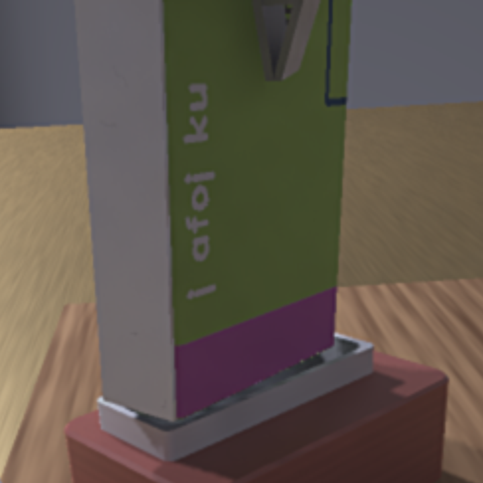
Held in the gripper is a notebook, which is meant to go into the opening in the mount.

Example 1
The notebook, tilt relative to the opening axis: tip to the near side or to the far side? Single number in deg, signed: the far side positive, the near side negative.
-2

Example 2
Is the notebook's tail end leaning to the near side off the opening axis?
no

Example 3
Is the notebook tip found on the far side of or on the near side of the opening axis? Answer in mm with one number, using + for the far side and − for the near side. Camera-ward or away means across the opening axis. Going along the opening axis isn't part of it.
-4.3

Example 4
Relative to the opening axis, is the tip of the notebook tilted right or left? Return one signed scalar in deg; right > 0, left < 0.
-3

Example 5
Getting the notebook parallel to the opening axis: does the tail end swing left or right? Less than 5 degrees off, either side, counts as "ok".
ok

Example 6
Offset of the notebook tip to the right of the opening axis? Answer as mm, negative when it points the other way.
-3.1

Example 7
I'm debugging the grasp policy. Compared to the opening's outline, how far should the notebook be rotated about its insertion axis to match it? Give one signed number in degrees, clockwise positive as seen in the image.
11°

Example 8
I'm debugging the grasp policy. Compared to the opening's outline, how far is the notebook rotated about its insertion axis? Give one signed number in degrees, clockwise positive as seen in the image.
-11°

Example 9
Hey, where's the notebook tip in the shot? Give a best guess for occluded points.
(229, 369)

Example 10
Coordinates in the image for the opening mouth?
(243, 370)

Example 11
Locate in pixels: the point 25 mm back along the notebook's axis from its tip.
(229, 256)

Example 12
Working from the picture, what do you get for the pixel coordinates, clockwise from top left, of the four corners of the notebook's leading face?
(101, 399), (269, 330), (337, 344), (176, 421)

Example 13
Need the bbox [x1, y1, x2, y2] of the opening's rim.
[104, 326, 367, 427]

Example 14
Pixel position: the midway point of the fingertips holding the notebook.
(229, 75)

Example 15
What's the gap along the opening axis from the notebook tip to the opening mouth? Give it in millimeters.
2.1 mm

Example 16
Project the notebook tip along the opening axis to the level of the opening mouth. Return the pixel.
(229, 378)
